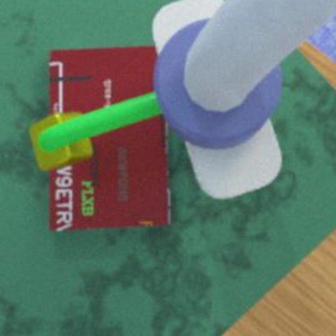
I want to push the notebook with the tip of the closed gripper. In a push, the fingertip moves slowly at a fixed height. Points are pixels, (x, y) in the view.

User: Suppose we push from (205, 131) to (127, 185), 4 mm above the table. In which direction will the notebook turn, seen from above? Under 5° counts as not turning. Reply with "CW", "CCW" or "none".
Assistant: CW
